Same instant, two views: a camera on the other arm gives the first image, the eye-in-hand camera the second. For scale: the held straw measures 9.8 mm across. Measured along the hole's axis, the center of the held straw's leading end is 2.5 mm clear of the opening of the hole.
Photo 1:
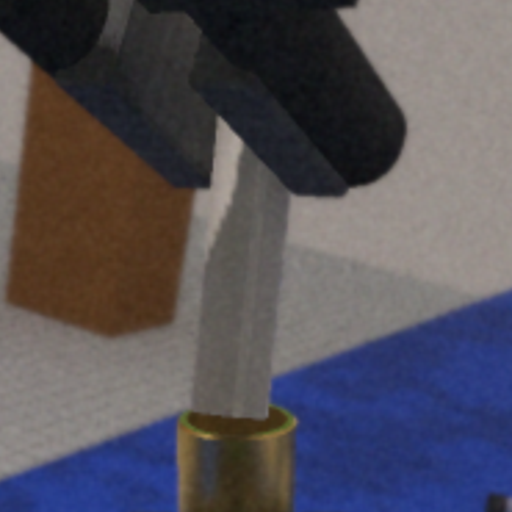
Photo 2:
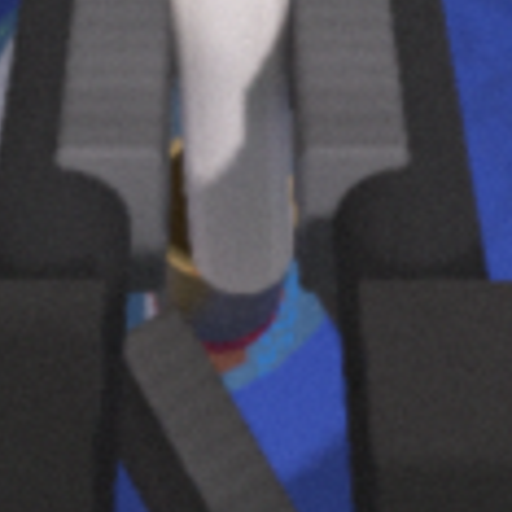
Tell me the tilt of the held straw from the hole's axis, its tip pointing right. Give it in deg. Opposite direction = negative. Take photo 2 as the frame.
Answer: 3
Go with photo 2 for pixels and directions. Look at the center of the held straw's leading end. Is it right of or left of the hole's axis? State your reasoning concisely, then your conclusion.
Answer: Tip at (242, 248), hole at (219, 199)
Gap along the axis ≈ 2.5 mm
Pushed straight in, it lands at (241, 255)
Its miss has a component of 24.8 px right
Scale that way ≈ 10.06 px/mm
Offset = 24.8 / 10.06 = 2.5 mm
Answer: Right
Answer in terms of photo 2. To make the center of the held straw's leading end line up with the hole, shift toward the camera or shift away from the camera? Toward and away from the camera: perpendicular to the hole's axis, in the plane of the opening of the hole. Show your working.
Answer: Photo 2: tip at (242, 248), hole at (219, 199)
Photo 1: tip at (228, 413), hole at (236, 418)
Let g be the gap along the axis, d the offset away from photo 2's camera, and s the offset to the right in photo 2
s ≈ 2.5 mm
In photo 2 it looks -4.6 mm out along the axis: 0.27 g + 0.96 d - 0.02 s = -4.6
In photo 1 it looks 0.5 mm out along the axis: 0.95 g + 0.26 d - 0.18 s = 0.5
Solving: g = 2.5 mm, d = -5.4 mm
Answer: Away
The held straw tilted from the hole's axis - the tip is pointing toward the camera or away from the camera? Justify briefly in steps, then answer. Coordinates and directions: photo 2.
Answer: If it were straight, the held straw would be seen about 14° from end-on
It's seen about 30° from end-on
Its rear end leans 30 - 14 = 16° away from the camera, so its tip points toward the camera
Answer: Toward
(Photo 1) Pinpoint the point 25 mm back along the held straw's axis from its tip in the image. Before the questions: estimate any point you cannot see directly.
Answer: (249, 208)
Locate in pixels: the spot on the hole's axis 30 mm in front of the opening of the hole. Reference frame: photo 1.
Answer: (236, 180)
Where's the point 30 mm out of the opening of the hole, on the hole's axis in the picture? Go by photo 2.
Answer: (221, 102)
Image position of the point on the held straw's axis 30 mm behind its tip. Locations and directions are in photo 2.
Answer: (233, 70)
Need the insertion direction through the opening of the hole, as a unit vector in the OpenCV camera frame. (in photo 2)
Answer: [0.00, 0.44, 0.90]
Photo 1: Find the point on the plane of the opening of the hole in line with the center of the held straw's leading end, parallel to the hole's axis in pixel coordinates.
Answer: (228, 433)
